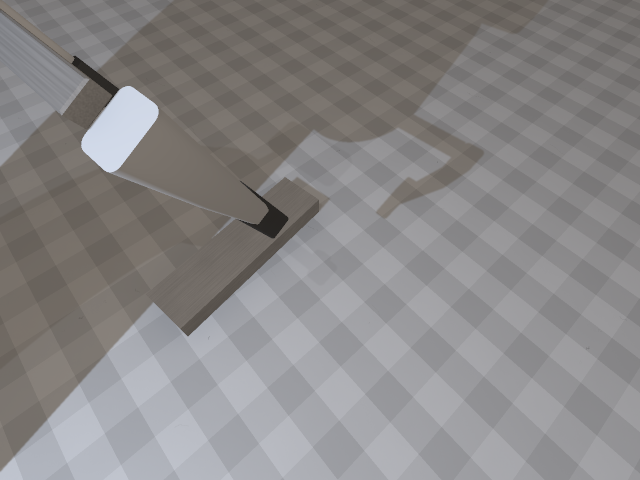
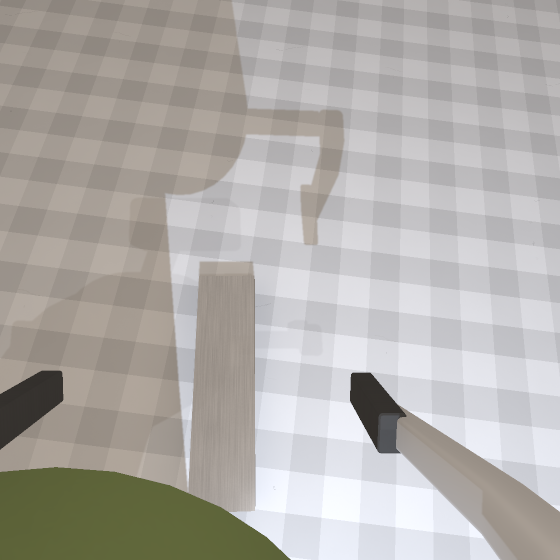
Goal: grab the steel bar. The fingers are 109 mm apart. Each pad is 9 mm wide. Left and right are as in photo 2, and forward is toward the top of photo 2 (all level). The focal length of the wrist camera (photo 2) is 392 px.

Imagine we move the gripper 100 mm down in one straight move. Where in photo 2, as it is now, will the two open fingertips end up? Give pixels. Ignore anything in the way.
(140, 399) and (316, 400)

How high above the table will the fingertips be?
15 mm

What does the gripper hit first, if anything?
Nothing

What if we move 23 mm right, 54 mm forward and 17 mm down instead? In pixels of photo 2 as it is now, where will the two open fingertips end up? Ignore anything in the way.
(153, 270) and (383, 274)
